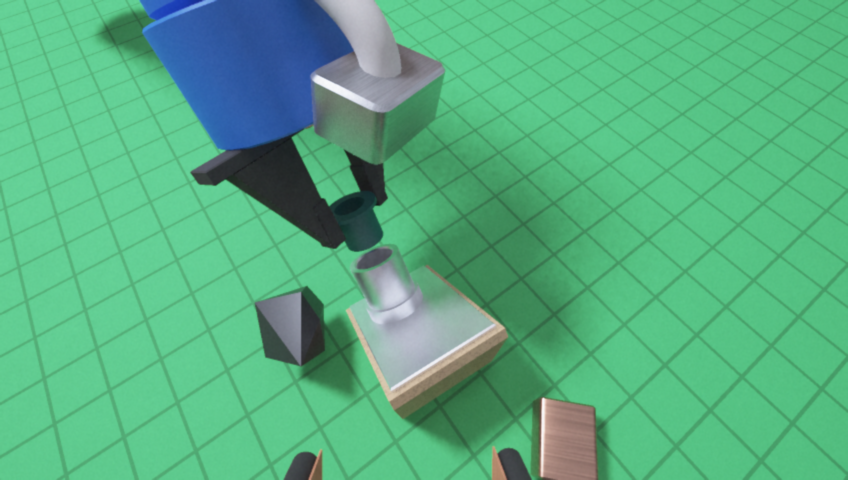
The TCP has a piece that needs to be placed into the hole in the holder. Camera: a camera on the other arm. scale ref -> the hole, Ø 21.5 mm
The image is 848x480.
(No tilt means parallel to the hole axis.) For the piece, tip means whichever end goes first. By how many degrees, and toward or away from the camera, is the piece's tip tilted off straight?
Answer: 11 degrees, away from the camera.
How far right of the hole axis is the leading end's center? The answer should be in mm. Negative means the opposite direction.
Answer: 0.2
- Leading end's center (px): [365, 239]
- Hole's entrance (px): [373, 257]
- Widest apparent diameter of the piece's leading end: 39 px
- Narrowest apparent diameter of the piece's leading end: 20 px
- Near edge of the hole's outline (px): [377, 264]
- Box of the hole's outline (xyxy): [355, 247, 391, 268]
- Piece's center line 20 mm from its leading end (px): [350, 208]
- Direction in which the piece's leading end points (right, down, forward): [0.29, 0.78, 0.56]
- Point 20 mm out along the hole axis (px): [358, 226]
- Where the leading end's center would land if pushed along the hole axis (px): [374, 257]
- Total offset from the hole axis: 0.2 mm
